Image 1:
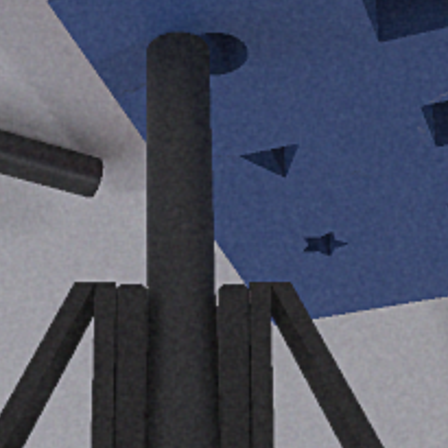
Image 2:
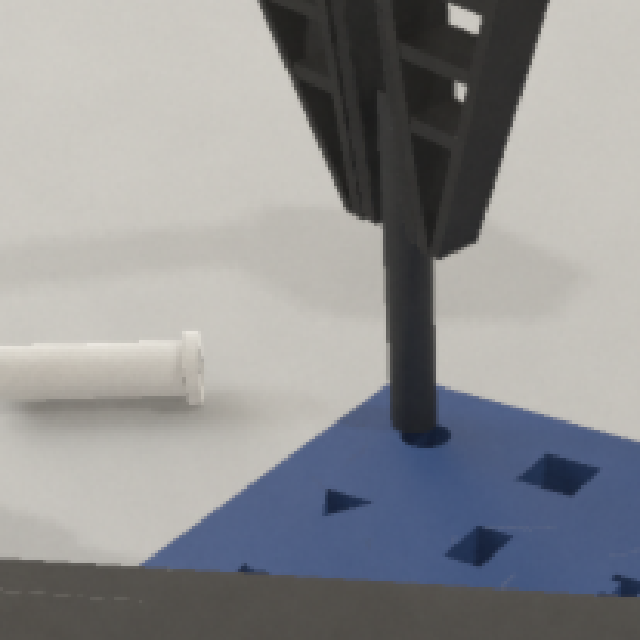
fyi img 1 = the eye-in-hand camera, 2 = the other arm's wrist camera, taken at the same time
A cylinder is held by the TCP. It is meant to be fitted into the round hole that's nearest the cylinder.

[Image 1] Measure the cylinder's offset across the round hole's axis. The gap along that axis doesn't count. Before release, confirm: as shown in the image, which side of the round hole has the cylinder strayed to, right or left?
Left
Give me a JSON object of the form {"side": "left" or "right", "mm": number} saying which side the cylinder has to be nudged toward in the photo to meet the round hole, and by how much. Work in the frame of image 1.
{"side": "right", "mm": 3}
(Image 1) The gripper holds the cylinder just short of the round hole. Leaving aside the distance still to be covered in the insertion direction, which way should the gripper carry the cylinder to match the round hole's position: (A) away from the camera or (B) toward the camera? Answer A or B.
A
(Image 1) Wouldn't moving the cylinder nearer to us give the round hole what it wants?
No
